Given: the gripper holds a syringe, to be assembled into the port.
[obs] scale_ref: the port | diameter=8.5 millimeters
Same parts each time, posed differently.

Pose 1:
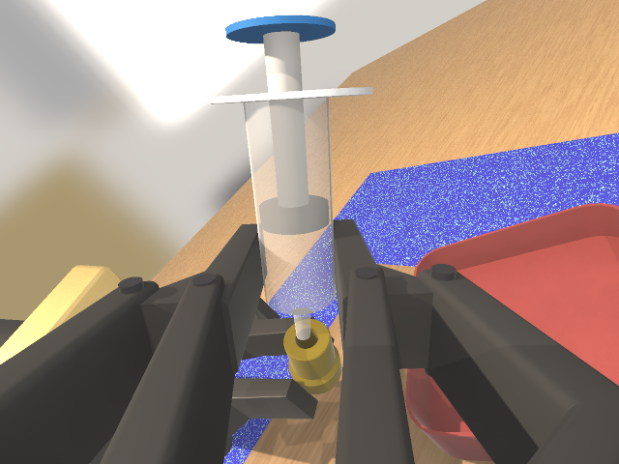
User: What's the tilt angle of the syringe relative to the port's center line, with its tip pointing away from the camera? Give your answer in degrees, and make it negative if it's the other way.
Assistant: -17.5

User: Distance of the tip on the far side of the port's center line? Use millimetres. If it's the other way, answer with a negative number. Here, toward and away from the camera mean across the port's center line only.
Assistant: -4.2

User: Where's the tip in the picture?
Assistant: (303, 335)

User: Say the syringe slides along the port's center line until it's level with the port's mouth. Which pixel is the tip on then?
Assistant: (307, 348)

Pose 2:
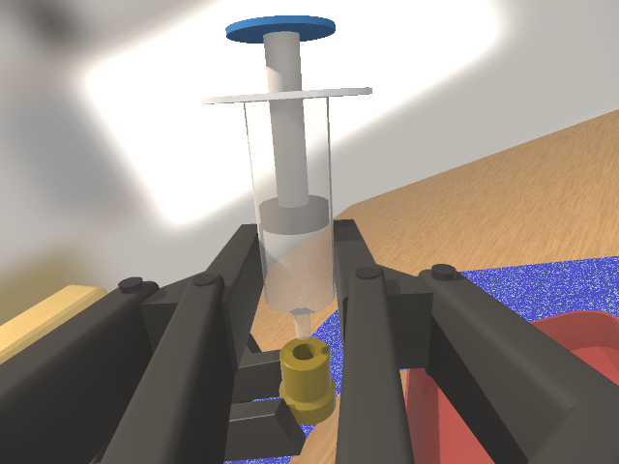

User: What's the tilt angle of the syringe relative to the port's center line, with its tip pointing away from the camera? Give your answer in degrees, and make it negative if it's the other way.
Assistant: 0.0

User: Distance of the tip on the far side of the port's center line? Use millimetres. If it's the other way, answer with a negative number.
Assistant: 0.0

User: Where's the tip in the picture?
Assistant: (303, 335)

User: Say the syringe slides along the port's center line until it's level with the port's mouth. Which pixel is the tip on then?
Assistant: (304, 351)

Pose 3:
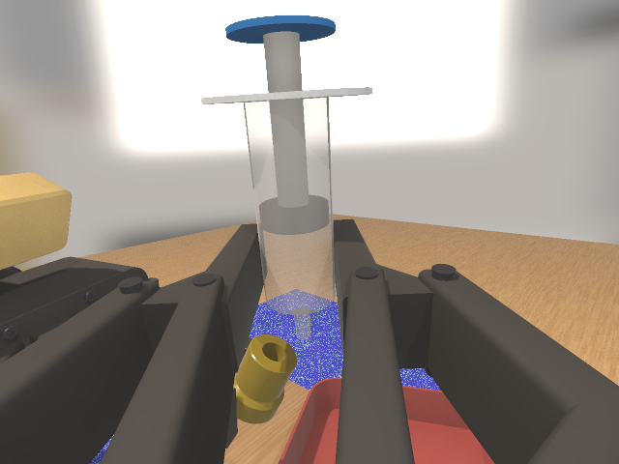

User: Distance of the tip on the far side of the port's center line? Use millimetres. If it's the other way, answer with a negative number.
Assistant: +3.8

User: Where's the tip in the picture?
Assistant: (303, 335)

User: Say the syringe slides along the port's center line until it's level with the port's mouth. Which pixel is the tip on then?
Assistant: (293, 354)

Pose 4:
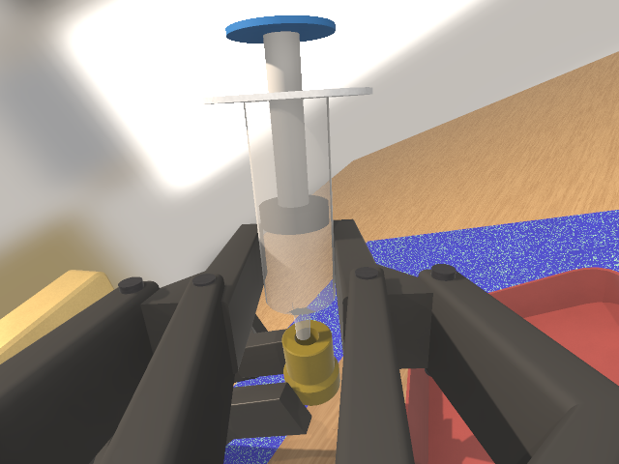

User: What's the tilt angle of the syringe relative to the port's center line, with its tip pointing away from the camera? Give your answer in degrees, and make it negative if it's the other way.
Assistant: -6.6

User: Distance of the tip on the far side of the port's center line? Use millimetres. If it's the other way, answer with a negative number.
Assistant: -1.1

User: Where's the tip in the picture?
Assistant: (303, 335)

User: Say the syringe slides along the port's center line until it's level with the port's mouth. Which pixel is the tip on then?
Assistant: (304, 339)

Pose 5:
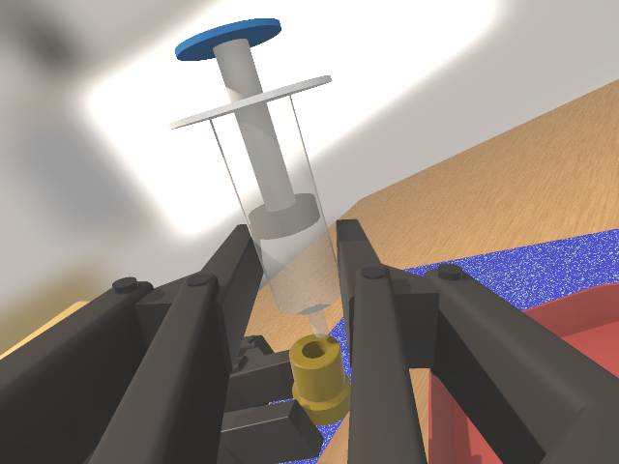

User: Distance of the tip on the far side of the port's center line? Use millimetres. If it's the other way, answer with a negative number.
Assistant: +3.7

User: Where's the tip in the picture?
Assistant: (322, 333)

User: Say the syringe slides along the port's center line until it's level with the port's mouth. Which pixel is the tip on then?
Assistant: (323, 340)

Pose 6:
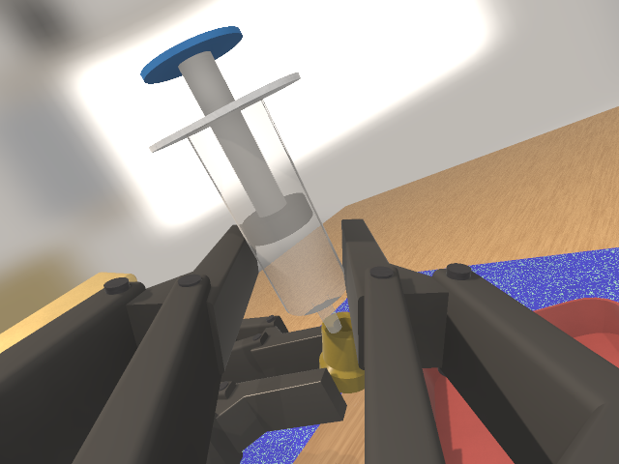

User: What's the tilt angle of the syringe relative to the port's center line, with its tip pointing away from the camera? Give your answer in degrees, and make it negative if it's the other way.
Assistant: +3.2

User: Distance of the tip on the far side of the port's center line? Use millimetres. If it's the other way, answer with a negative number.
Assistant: -8.9

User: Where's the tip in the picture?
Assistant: (335, 328)

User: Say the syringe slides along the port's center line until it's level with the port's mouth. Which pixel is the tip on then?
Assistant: (335, 340)

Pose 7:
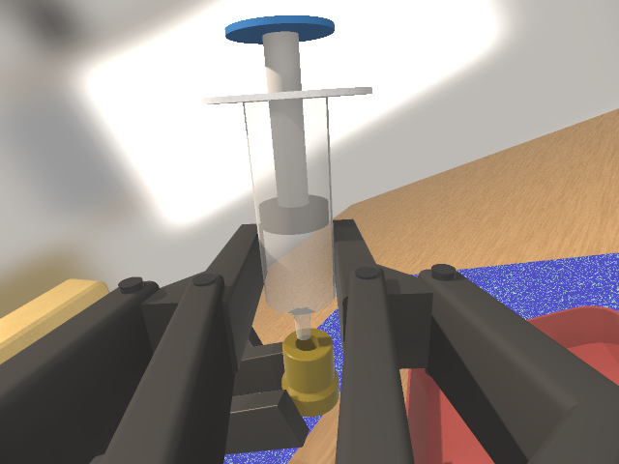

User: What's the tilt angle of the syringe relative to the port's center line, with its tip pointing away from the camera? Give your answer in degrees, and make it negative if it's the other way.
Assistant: 0.0

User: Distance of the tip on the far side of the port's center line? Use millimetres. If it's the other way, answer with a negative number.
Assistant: +0.2

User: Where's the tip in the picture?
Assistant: (303, 335)

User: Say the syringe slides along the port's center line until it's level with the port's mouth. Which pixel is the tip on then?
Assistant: (304, 342)

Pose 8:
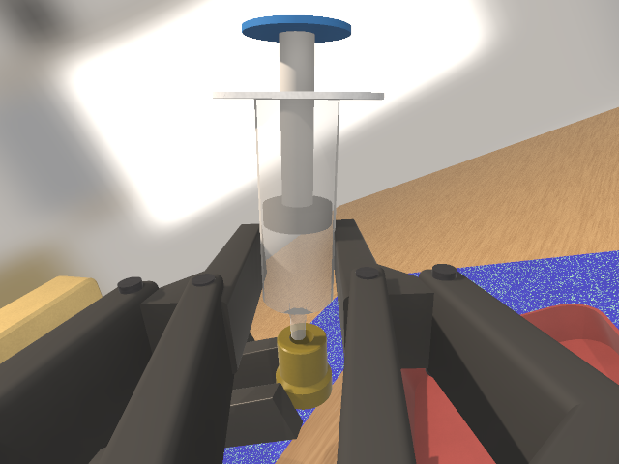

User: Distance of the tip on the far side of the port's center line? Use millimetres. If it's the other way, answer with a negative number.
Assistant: -2.6

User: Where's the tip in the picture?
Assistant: (298, 336)

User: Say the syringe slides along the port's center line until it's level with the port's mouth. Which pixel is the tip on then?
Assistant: (298, 341)
